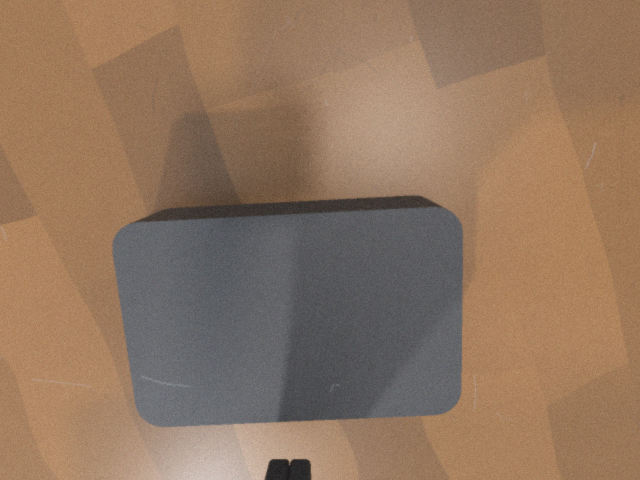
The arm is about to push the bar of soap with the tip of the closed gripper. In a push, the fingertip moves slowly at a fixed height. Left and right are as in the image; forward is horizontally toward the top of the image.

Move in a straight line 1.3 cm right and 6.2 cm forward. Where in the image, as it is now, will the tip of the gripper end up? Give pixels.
(336, 265)

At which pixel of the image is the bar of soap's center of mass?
(295, 305)

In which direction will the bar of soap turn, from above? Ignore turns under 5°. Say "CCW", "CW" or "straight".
CCW

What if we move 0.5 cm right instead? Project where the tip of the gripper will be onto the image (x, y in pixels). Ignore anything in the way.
(306, 471)

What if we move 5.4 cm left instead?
(101, 470)
